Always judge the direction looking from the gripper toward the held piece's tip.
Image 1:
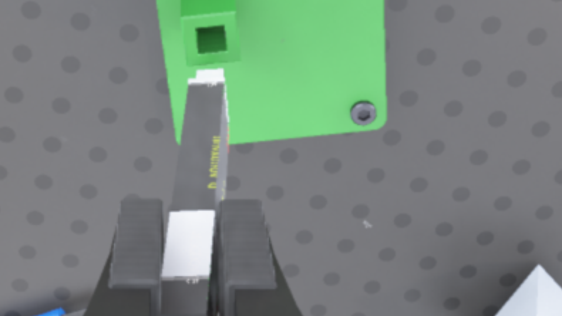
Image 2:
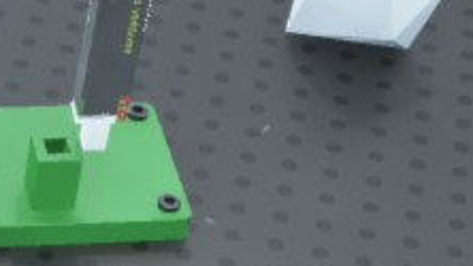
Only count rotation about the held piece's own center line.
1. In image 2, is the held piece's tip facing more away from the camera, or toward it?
Away
